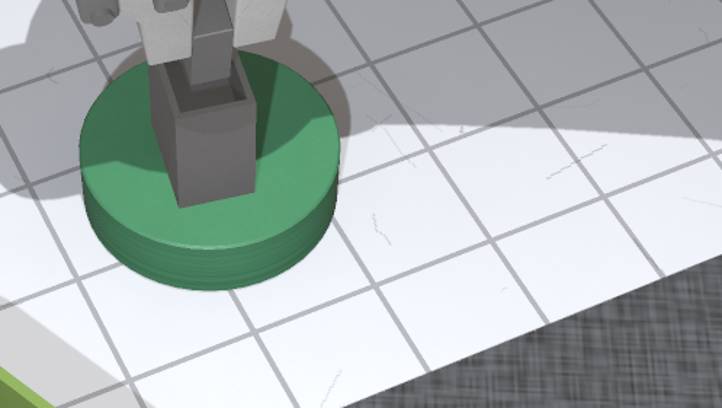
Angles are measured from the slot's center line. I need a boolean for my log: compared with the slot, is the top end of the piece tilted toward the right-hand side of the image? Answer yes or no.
yes

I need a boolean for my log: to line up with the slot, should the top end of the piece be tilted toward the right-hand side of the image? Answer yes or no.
no

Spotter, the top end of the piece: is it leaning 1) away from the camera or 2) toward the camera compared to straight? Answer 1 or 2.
2

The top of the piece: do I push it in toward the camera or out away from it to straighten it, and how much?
Out away from the camera, 14.7 degrees
